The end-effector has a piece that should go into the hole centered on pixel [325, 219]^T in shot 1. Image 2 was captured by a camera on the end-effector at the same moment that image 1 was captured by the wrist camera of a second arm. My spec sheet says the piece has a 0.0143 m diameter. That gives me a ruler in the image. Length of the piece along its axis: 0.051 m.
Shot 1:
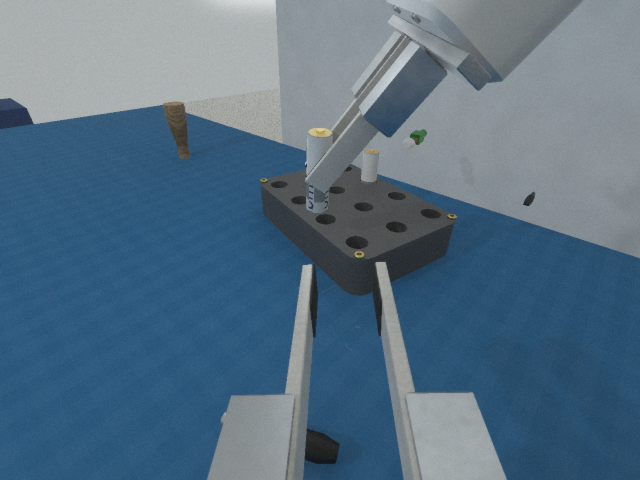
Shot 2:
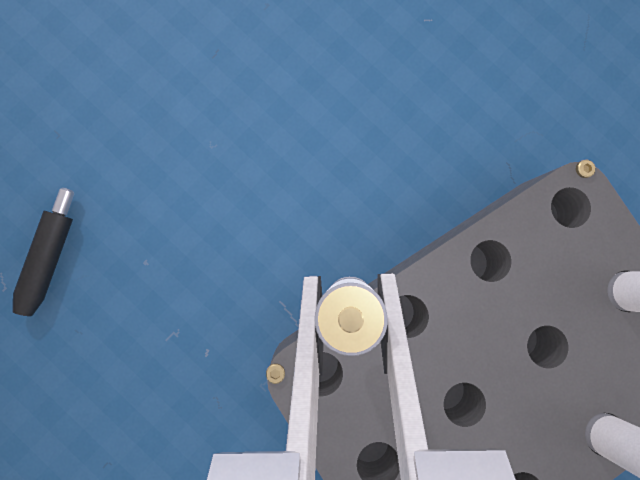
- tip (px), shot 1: (317, 207)
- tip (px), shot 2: (350, 300)
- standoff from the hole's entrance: 22.2 mm
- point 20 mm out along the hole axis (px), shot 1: (326, 194)
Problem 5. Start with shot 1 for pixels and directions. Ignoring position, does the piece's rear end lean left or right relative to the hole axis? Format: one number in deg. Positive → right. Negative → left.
2
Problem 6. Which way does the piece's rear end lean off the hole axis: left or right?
right
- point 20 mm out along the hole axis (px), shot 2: (423, 321)
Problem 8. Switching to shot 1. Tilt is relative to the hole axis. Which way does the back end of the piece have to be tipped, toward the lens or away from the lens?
Away from the lens
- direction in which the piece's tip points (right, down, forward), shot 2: [0.06, 0.06, 1.00]
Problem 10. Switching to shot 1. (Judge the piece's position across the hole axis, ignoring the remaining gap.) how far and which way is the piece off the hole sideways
6.2 mm left
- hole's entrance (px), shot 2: (407, 316)
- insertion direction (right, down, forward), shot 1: [-0.02, 0.84, 0.55]
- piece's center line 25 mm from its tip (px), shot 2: (350, 307)
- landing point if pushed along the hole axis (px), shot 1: (316, 236)
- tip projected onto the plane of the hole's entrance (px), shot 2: (343, 297)
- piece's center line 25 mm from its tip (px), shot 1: (318, 172)
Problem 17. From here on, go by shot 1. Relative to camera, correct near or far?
Far
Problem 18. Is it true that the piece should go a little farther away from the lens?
Yes
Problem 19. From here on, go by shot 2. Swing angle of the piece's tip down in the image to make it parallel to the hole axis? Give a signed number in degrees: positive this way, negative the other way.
1
